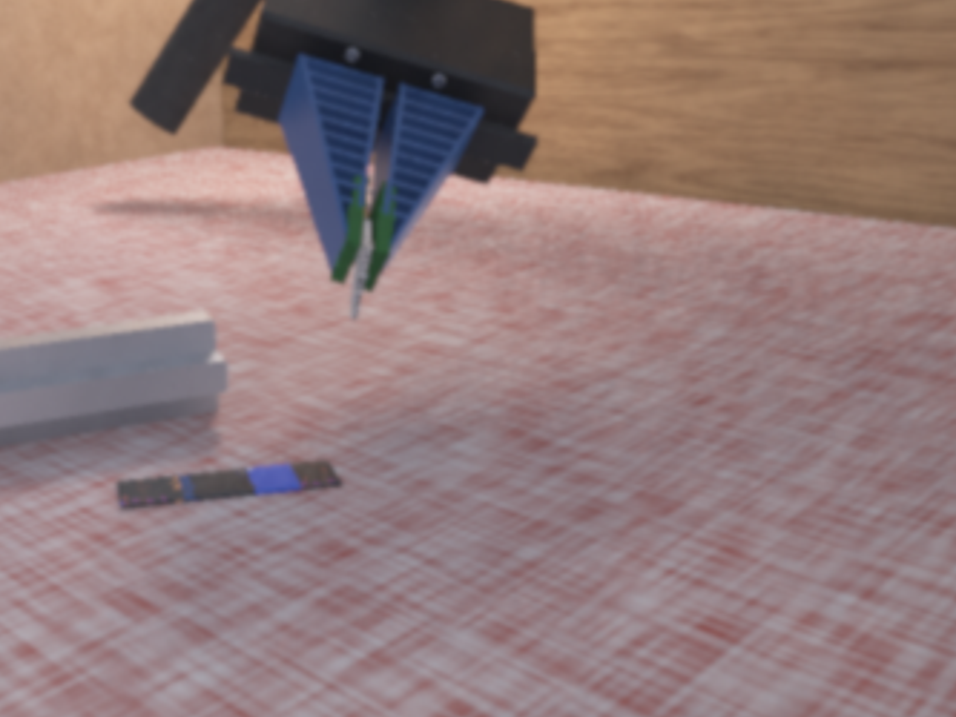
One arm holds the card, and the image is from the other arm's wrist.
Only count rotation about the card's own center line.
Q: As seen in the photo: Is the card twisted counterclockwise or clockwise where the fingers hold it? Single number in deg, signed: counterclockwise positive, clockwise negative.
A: 9
